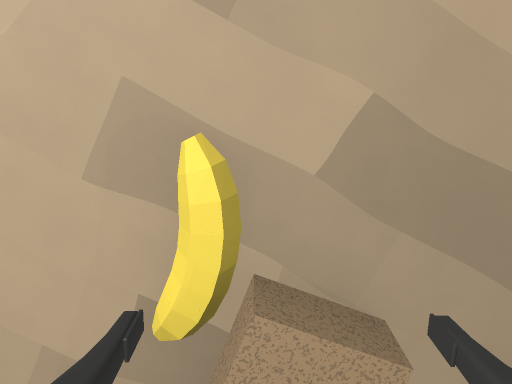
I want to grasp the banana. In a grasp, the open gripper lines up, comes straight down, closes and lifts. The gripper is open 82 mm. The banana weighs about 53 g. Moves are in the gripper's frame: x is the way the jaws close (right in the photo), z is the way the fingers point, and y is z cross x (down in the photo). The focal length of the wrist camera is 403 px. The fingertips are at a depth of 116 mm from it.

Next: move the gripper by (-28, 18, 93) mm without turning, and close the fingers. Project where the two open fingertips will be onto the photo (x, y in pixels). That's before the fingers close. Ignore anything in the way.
(139, 254) and (296, 256)

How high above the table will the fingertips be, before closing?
10 mm

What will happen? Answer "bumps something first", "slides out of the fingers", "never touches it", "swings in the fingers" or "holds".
holds
